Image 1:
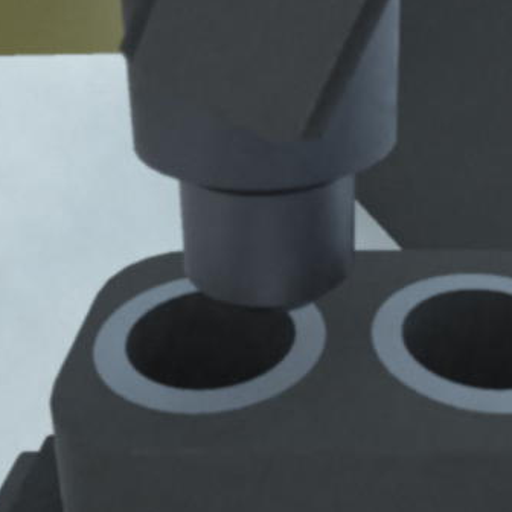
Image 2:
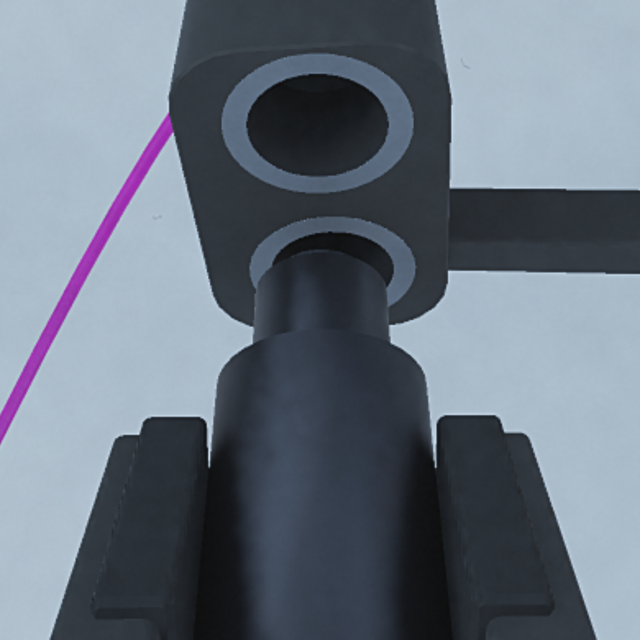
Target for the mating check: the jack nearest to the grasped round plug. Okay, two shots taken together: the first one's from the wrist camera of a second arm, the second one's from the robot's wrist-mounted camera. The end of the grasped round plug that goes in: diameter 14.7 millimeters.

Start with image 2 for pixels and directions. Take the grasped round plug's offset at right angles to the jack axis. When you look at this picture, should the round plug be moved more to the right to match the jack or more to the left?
right

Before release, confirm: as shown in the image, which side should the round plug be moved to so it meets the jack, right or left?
Right

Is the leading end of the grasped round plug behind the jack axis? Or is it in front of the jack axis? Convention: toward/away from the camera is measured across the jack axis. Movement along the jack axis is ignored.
In front
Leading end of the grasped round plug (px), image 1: (270, 280)
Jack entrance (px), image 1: (211, 335)
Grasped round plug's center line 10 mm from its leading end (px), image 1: (267, 176)
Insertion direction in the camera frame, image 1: [0.00, 0.94, 0.33]
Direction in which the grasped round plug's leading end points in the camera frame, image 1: [0.00, 0.94, 0.33]
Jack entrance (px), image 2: (332, 271)
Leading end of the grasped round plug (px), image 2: (321, 278)
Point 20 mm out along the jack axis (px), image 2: (335, 426)
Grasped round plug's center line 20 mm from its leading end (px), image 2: (322, 446)
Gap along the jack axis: 4.9 mm
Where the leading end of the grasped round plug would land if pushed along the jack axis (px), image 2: (321, 243)
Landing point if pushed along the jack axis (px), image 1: (272, 328)
